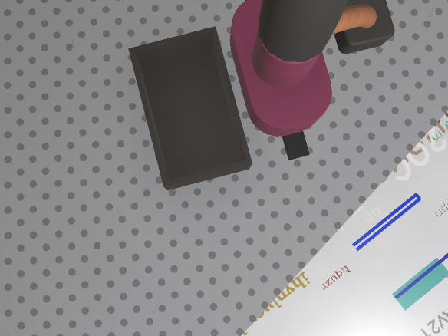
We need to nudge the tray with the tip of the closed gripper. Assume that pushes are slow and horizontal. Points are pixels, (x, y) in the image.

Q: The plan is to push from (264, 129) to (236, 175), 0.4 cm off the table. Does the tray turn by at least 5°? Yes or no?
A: Yes
